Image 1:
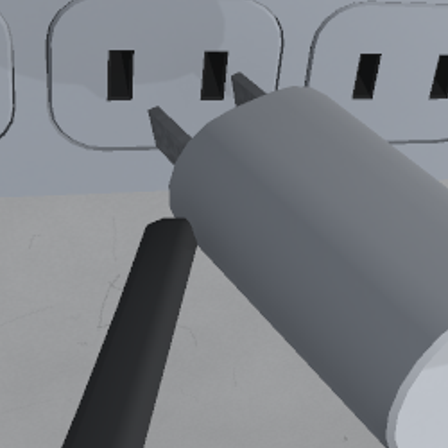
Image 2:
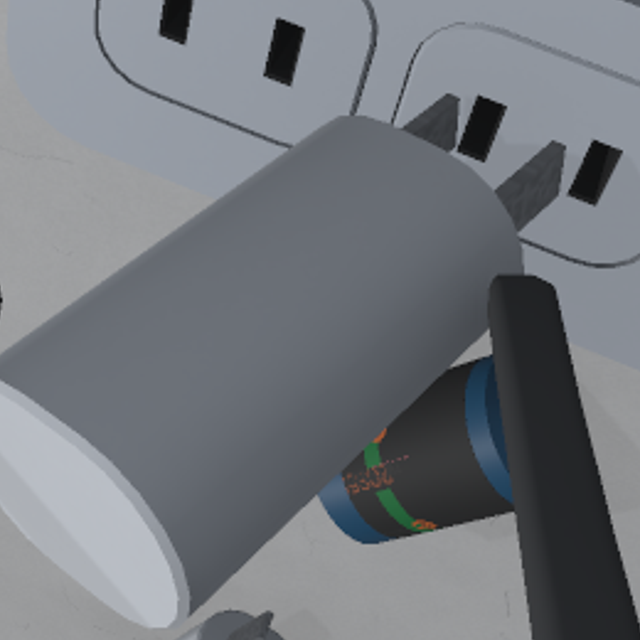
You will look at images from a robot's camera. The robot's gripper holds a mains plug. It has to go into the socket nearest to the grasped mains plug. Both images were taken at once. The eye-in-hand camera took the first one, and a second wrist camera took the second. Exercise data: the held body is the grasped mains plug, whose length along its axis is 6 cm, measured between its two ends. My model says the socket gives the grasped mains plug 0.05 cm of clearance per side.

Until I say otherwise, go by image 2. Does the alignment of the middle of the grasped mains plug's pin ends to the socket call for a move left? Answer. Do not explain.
No
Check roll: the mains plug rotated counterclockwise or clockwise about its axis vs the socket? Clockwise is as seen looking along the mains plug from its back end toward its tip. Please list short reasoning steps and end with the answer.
Across its tip, its midline runs from (448, 115) to (564, 169)
Matched to the socket, that would run from (450, 104) to (561, 180)
So it's rolled about 13° counterclockwise
=> Counterclockwise
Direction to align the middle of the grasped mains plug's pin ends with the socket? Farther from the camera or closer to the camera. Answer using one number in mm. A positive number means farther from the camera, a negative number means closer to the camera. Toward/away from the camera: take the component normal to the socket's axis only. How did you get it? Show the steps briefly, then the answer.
Image 2: tip at (504, 141), socket at (537, 151)
Image 1: tip at (197, 107), socket at (168, 76)
Let g be the gap along the axis, d the offset away from image 2's camera, and s the offset to the right in image 2
s ≈ -3.5 mm
In image 2 it looks 0.2 mm out along the axis: 0.61 g + 0.8 d + 0.02 s = 0.2
In image 1 it looks 5.1 mm out along the axis: 0.54 g - 0.82 d - 0.18 s = 5.1
Solving: g = 4.1 mm, d = -2.8 mm
=> 2.8
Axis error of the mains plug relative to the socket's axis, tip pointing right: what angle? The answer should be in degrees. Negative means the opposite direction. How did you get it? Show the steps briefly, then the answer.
Tip at (504, 141)
50 mm back along its center line: (155, 430)
If it were straight, that would be at (355, 521)
The difference has a component of 225.5 px left
At about 12.87 px/mm, that's 225.5 / 12.87 = 17.5 mm
Its back end leans asin(17.5 / 50) = 20° that way, so its tip points right
=> 20
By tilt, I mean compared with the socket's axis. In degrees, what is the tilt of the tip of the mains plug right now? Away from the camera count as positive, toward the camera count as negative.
-4°
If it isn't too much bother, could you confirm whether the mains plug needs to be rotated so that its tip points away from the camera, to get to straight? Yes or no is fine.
Yes
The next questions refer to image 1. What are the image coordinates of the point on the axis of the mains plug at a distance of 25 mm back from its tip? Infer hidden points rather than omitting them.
(297, 198)
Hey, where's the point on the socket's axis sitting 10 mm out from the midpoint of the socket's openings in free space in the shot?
(177, 116)
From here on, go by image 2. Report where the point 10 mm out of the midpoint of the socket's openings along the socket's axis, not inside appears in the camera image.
(517, 208)
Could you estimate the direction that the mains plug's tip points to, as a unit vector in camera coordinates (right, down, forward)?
[0.64, -0.49, 0.59]
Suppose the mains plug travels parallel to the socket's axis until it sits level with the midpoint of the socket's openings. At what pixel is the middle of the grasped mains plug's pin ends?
(513, 120)
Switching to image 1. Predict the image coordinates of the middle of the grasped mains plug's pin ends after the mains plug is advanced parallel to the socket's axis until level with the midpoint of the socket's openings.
(193, 92)
